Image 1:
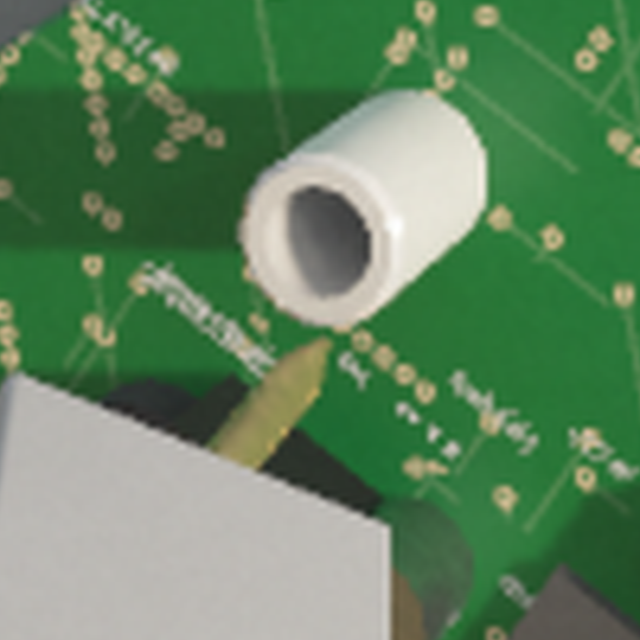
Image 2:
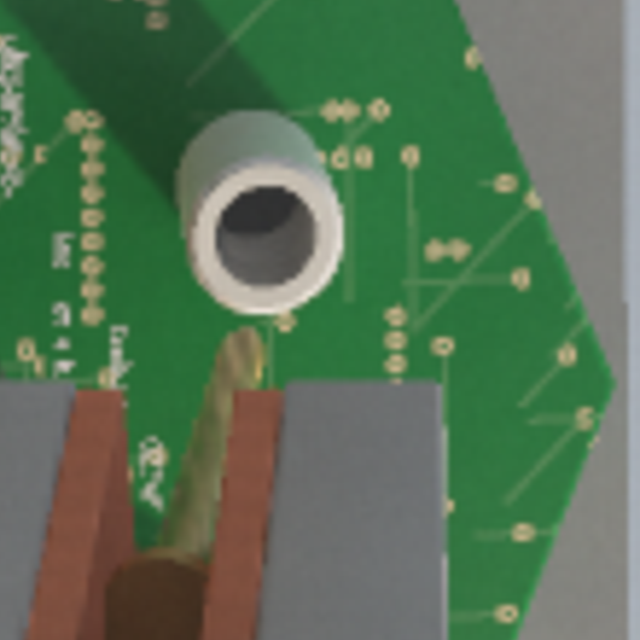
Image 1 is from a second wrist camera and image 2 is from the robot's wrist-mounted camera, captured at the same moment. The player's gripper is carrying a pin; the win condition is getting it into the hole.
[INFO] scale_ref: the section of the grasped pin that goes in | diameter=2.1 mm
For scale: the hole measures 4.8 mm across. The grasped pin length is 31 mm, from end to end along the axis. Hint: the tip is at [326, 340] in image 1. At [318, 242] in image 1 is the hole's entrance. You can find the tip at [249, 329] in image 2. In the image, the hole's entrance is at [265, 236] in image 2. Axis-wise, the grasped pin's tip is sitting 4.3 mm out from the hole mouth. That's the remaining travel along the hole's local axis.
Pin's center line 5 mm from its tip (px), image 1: [277, 401]
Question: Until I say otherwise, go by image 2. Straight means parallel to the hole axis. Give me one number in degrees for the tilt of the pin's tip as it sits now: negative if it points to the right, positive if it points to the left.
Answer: -9°
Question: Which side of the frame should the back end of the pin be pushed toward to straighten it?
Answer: Right
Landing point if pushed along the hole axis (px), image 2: [243, 305]
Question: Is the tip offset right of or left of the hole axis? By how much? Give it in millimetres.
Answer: 1.0 mm left
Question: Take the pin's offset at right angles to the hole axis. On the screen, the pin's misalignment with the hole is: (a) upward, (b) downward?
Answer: (b) downward
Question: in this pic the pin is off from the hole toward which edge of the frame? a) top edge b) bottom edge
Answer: b
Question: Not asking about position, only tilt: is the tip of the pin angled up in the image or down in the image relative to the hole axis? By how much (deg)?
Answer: 4 degrees up
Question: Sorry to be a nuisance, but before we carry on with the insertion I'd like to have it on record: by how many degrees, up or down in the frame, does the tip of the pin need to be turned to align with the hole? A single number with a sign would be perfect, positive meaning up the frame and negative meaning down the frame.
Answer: -4°
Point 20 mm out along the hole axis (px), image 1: [118, 397]
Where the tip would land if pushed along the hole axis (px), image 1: [363, 308]
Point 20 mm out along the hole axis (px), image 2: [299, 352]
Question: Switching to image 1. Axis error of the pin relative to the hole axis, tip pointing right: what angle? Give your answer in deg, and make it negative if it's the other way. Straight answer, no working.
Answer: 2
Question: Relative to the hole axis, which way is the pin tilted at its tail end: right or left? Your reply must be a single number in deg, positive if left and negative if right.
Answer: 2
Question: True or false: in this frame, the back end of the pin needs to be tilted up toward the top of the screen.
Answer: True
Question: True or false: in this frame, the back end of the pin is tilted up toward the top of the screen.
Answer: False
